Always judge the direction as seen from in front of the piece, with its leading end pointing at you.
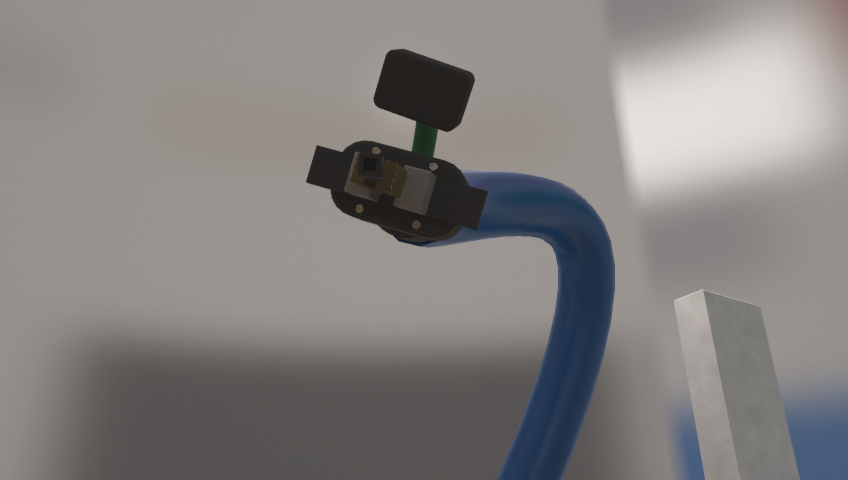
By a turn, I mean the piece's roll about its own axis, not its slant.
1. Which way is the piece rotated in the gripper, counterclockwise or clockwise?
Counterclockwise
